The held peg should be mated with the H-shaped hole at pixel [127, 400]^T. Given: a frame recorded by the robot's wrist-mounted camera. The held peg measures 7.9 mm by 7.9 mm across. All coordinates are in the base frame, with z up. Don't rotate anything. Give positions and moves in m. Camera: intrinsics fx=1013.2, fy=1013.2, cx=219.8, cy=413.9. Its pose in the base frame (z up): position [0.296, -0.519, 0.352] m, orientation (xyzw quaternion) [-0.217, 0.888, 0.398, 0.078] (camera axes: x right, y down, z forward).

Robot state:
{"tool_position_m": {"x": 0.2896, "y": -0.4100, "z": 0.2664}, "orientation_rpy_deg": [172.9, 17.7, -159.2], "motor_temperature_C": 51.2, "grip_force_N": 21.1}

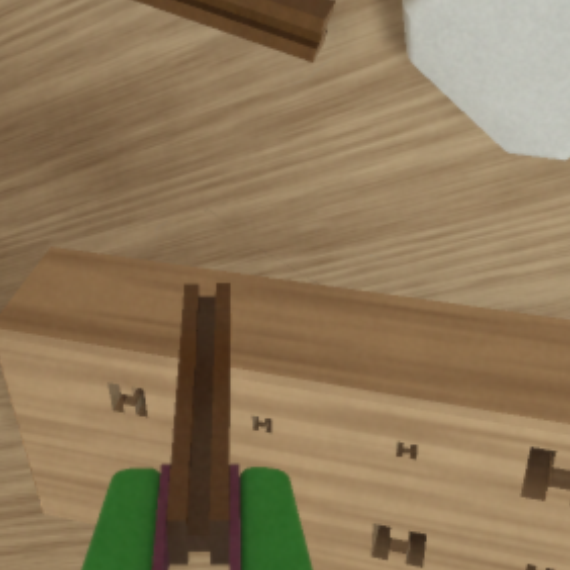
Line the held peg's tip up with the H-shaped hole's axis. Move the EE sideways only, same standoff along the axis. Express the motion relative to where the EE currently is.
{"x": 0.0068, "y": 0.0418, "z": 0.0000}
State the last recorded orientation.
[172.9, 17.7, -159.2]
